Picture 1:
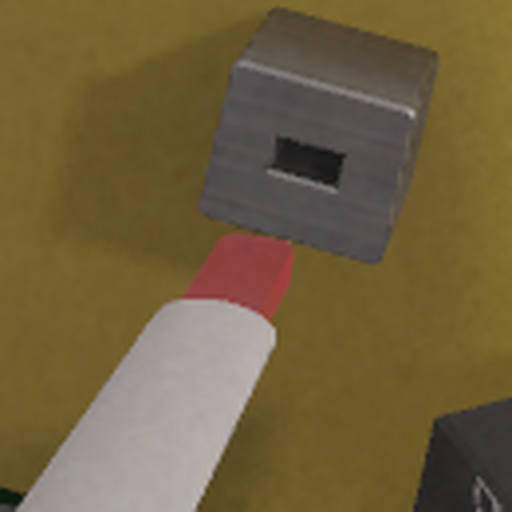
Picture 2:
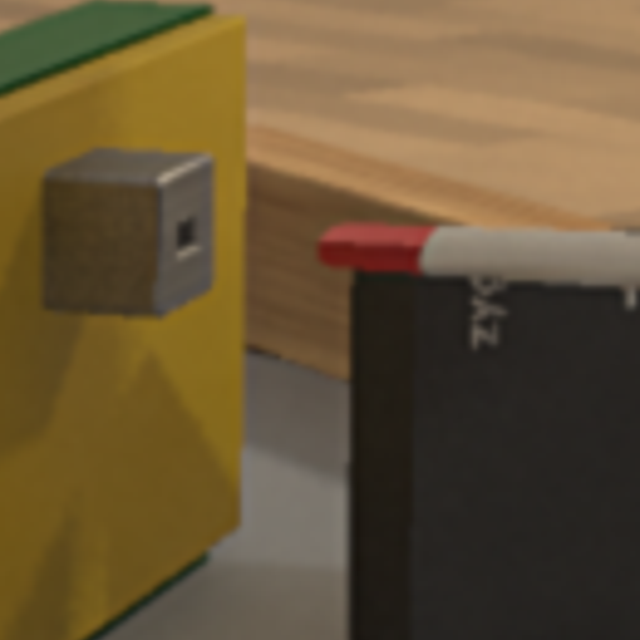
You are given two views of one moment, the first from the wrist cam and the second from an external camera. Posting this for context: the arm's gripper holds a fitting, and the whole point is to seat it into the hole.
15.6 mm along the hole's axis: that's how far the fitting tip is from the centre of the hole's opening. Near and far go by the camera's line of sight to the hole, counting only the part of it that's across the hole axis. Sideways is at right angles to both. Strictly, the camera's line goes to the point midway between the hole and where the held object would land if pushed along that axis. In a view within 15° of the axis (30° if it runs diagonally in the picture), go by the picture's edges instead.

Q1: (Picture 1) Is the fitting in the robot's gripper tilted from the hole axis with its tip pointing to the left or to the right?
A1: right

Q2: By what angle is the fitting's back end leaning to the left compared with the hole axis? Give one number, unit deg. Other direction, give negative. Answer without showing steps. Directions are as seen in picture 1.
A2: 2.0

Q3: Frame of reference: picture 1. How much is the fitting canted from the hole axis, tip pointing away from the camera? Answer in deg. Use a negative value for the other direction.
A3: 0.7

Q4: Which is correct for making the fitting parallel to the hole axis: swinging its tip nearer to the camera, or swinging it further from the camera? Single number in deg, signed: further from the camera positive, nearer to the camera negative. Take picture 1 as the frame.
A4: -0.7

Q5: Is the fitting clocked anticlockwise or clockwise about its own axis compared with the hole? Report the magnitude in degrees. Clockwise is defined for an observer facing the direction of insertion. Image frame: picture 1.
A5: anticlockwise, 7.6°

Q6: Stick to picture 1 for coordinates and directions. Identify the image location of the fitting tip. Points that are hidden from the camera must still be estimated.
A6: (261, 250)

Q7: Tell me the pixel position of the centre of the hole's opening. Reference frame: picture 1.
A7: (305, 163)

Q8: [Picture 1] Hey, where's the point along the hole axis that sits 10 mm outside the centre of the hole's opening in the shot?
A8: (278, 217)

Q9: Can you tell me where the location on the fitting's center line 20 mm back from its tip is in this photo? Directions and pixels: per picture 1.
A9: (183, 381)

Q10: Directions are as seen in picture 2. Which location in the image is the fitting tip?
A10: (324, 244)

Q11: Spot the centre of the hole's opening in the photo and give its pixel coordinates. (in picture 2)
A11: (187, 235)

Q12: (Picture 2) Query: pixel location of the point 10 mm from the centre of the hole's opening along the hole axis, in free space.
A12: (275, 241)

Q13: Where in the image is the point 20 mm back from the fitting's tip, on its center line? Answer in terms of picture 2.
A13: (503, 253)

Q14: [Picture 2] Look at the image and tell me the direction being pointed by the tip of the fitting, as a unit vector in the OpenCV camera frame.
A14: [-0.92, -0.04, 0.38]

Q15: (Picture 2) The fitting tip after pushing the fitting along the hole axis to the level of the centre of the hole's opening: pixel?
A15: (187, 235)

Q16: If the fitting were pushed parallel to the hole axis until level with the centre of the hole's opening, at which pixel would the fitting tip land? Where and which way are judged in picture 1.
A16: (305, 164)
